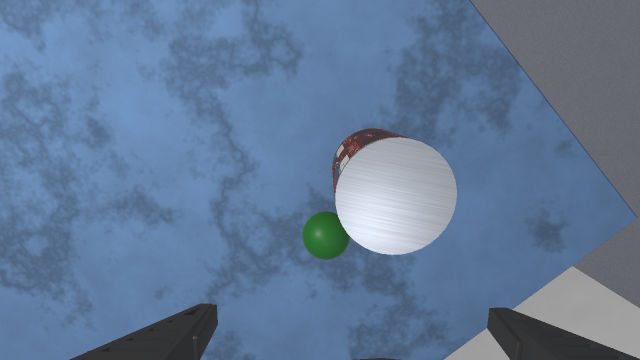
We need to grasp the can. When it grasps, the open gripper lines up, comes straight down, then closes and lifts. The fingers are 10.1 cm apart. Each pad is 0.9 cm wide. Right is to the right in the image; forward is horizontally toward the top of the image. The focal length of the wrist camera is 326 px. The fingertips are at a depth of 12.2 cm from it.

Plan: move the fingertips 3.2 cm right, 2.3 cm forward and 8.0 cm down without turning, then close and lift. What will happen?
The fingers miss it, and close on air.

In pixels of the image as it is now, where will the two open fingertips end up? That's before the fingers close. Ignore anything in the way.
(310, 199) and (480, 200)

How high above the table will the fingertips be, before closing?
11.5 cm

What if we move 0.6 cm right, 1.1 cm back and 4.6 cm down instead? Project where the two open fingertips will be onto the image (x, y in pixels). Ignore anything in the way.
(259, 278) and (454, 281)

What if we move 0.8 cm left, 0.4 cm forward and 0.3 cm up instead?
(192, 309) and (470, 313)
